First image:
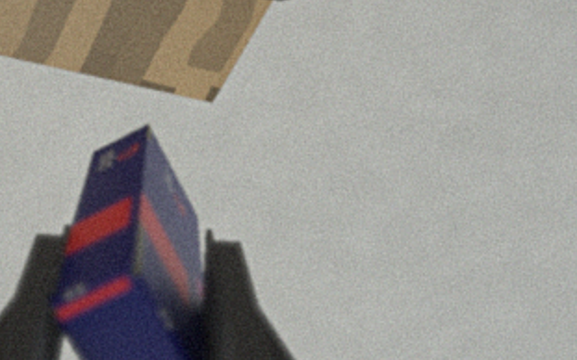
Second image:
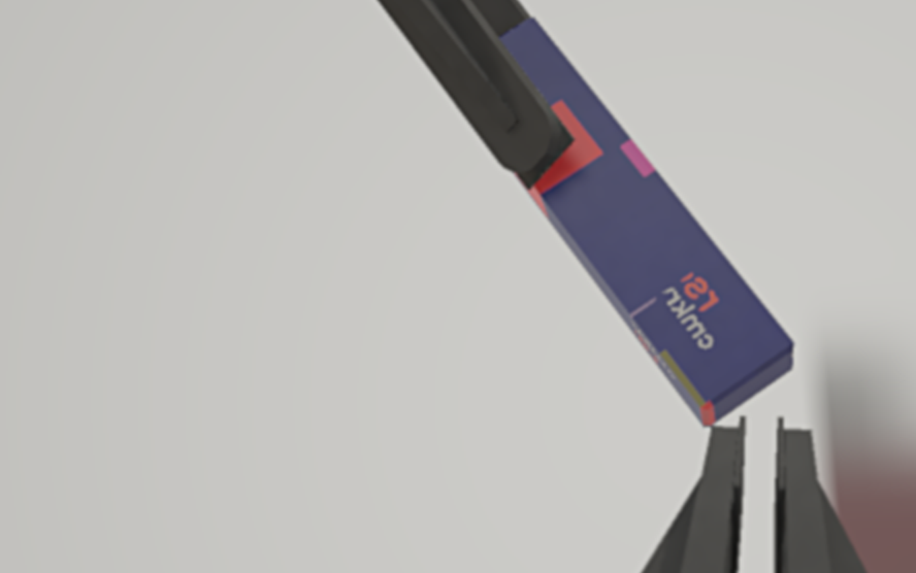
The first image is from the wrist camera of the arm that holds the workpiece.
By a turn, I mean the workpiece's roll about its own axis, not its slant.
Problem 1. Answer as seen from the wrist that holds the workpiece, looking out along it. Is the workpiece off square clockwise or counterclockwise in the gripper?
Counterclockwise

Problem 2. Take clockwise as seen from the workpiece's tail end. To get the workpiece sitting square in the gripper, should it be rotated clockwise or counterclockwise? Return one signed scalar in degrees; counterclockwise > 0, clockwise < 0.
-30

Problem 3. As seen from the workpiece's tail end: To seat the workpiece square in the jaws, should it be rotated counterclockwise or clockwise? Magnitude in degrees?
Clockwise, 30°

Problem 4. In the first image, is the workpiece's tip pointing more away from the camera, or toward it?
Away
